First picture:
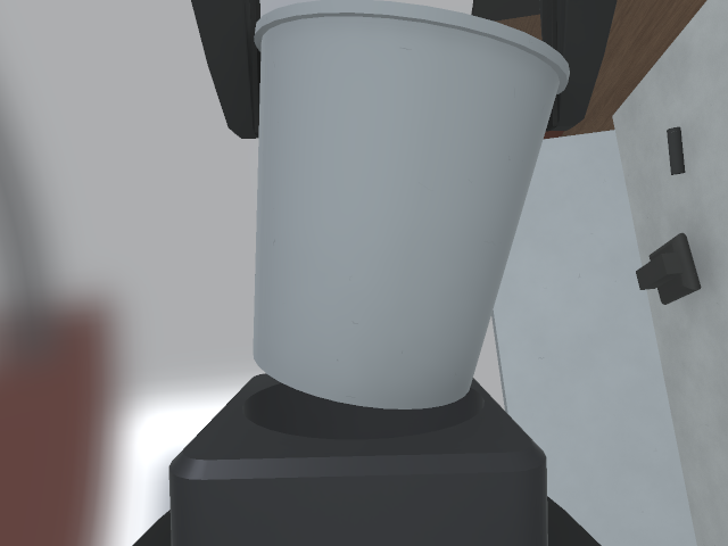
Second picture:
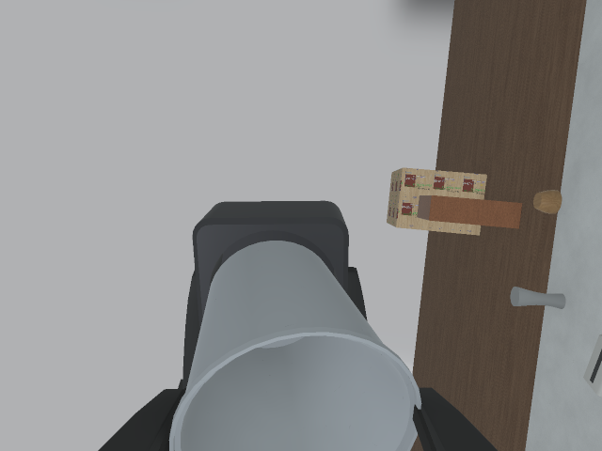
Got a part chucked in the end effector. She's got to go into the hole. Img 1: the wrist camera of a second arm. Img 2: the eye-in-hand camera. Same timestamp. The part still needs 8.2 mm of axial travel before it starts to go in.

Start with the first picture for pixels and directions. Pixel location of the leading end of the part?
(362, 362)
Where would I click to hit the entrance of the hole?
(363, 397)
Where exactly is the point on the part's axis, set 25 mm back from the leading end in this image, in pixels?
(378, 259)
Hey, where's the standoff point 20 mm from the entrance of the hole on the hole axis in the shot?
(361, 313)
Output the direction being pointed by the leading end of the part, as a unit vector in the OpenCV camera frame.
[-0.15, 0.98, 0.15]
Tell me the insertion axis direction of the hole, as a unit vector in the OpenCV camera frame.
[0.03, 1.00, 0.02]
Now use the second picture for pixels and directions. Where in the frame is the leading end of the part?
(272, 297)
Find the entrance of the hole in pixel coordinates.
(274, 292)
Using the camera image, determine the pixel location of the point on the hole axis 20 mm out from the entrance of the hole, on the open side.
(270, 314)
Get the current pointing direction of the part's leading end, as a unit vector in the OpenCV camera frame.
[-0.17, -0.38, 0.91]
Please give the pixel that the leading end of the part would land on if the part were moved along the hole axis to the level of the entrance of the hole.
(273, 289)
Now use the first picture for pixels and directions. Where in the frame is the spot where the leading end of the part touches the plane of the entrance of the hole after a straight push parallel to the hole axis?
(363, 396)
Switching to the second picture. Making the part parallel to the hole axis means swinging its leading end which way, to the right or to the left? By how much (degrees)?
11° right
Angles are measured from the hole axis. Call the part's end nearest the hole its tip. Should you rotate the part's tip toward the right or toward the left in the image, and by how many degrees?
Toward the right, 11°
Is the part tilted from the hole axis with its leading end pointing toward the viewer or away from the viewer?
Toward
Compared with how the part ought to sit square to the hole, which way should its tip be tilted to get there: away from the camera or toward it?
Away from the camera
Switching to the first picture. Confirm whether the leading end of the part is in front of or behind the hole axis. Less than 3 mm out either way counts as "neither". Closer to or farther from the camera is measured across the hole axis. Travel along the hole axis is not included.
neither
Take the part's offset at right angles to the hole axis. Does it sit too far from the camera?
Yes.
